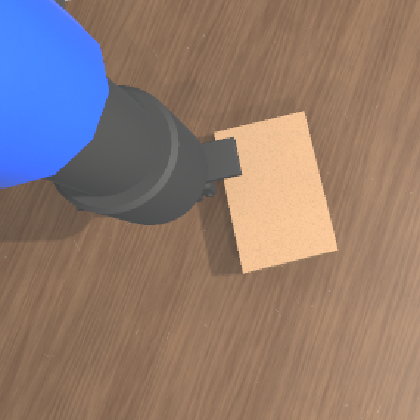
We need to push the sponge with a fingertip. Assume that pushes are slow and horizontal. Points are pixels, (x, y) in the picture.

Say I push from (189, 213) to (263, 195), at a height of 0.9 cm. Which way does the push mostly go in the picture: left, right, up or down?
right

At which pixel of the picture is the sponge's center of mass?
(276, 193)

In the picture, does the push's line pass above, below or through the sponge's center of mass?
Through it

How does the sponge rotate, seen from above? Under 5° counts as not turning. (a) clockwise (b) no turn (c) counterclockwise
b
